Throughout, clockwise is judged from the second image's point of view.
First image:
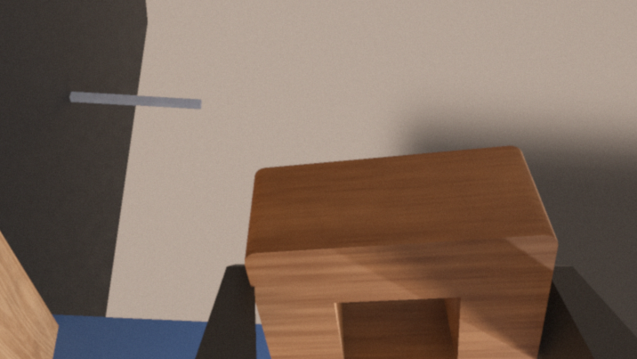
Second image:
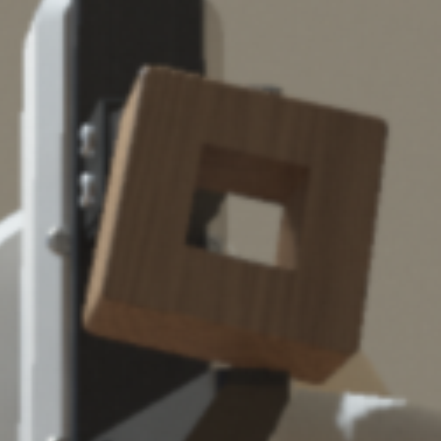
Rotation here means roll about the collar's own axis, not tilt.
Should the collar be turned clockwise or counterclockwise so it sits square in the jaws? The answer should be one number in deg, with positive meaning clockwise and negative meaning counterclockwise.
-11.1
